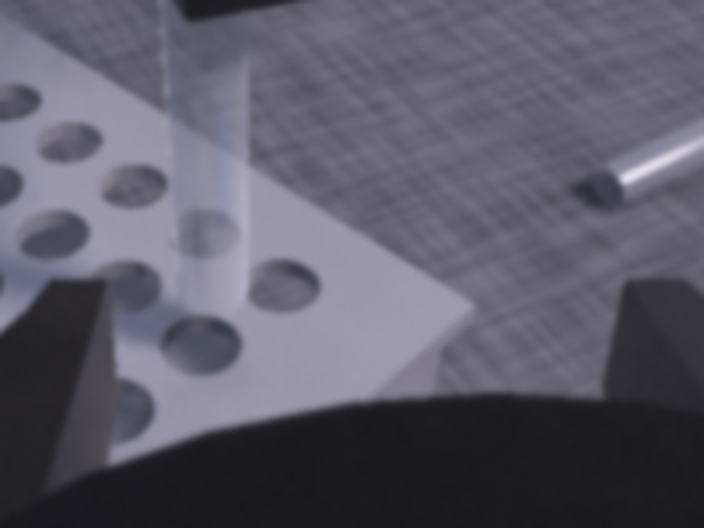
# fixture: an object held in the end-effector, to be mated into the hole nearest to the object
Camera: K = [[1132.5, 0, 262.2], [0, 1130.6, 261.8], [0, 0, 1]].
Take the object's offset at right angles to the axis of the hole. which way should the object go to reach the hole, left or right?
left
